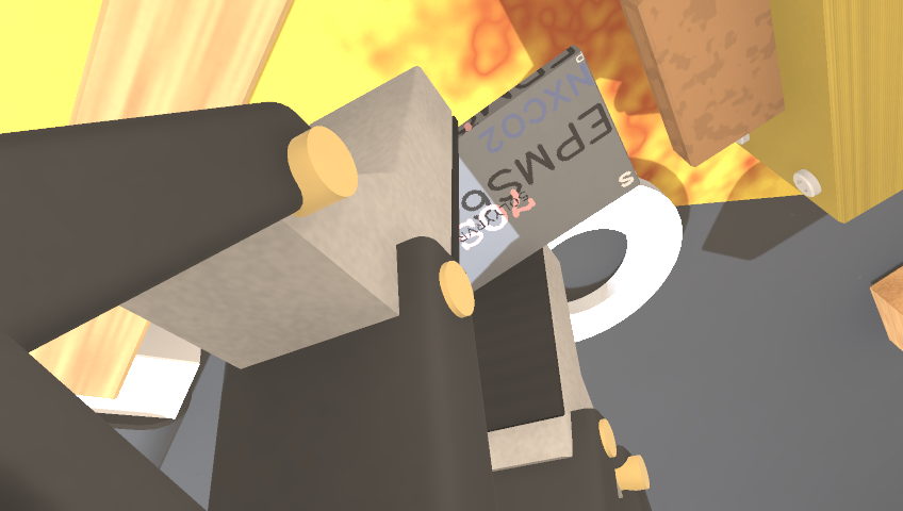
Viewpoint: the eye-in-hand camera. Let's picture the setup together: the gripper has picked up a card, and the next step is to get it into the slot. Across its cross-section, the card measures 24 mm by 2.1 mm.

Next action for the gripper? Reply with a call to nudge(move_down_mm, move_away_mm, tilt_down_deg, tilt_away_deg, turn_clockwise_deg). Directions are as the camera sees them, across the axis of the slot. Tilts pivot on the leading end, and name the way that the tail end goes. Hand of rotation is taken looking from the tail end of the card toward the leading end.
nudge(0.0, 0.0, 0, 0, 0)
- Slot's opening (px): [658, 89]
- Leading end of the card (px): [611, 121]
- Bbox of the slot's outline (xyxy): [624, 4, 685, 157]
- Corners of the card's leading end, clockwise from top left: [574, 43], [582, 50], [641, 183], [633, 176]
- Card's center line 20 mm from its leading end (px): [482, 207]
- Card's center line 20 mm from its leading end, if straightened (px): [483, 207]
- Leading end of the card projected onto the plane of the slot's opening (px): [658, 89]
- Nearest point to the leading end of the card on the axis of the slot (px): [611, 121]
